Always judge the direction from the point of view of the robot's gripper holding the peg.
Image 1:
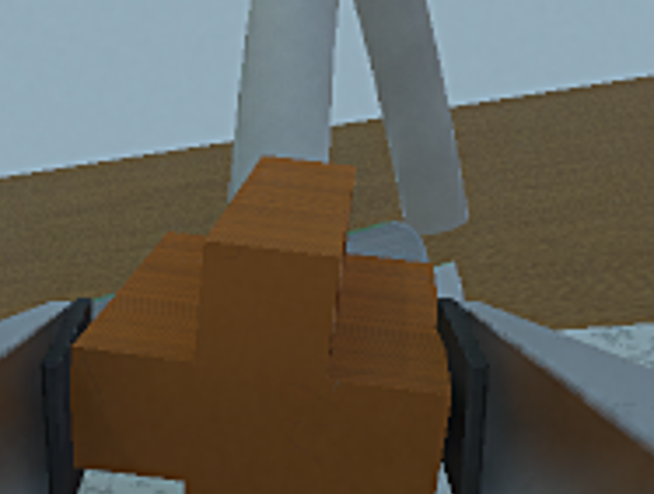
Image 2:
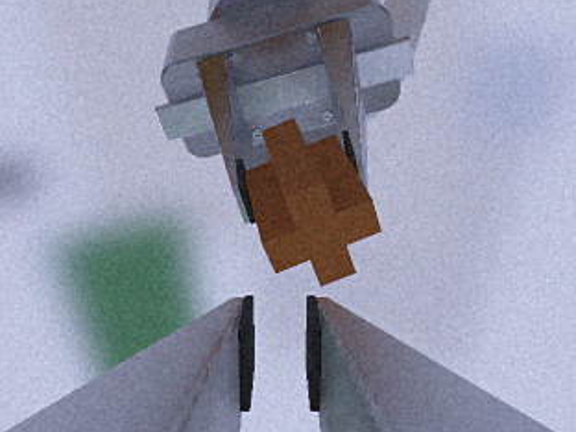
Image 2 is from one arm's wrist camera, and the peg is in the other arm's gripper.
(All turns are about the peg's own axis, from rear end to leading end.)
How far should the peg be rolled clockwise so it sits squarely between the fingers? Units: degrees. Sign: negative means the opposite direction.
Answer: -6
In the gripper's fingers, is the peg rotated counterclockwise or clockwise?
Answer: Clockwise
